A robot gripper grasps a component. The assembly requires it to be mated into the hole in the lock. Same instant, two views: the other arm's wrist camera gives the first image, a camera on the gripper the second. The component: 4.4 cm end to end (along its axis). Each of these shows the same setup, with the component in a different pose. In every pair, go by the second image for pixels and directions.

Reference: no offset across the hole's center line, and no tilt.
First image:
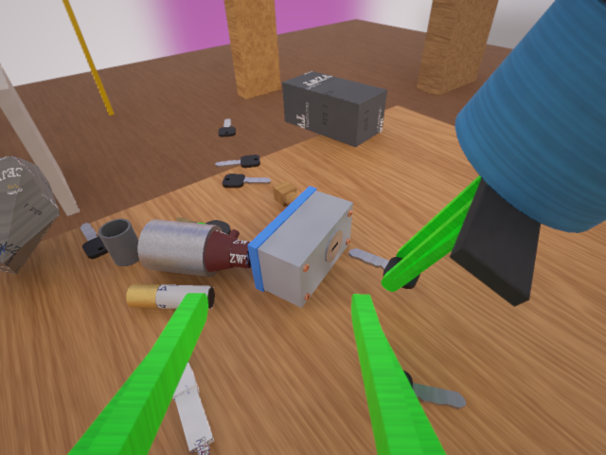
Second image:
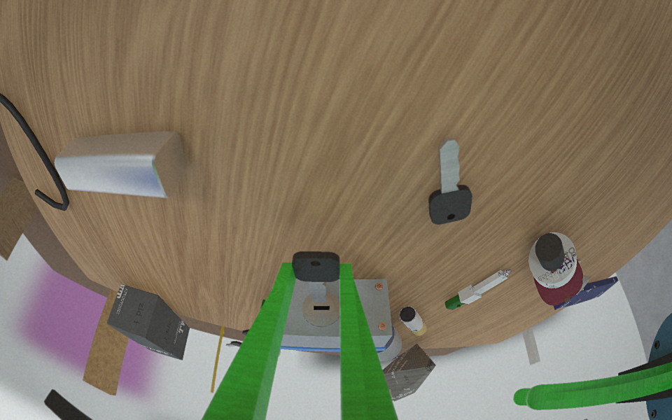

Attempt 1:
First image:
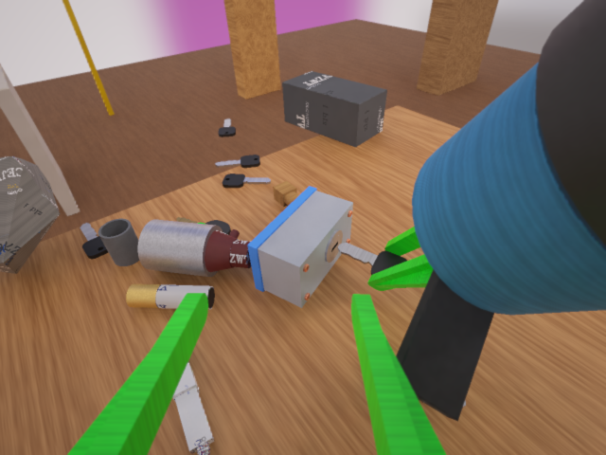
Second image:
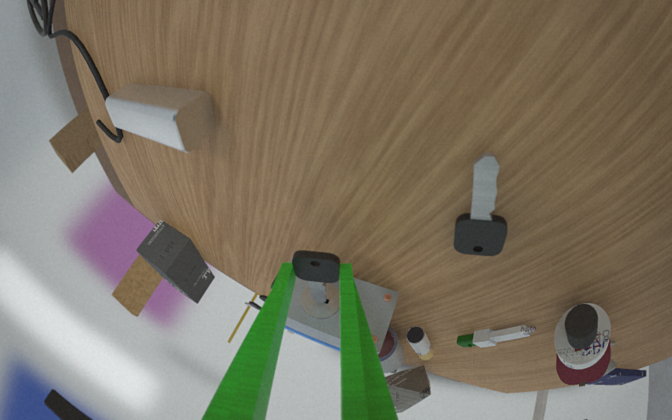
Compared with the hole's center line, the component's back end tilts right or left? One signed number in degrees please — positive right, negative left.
+2

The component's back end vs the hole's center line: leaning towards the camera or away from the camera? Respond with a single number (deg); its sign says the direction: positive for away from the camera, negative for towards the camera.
+3

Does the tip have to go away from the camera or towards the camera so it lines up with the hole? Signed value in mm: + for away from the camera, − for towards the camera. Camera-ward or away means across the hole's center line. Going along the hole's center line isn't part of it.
+2

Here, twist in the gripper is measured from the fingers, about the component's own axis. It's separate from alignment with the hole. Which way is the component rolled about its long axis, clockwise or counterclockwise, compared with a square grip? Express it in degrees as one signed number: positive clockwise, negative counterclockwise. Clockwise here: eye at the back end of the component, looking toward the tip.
+6

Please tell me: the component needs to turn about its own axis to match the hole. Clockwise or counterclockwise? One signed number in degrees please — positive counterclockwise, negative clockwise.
-16

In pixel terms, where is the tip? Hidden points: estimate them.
(320, 300)

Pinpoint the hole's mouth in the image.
(321, 299)

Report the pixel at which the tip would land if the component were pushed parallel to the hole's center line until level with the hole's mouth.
(321, 302)
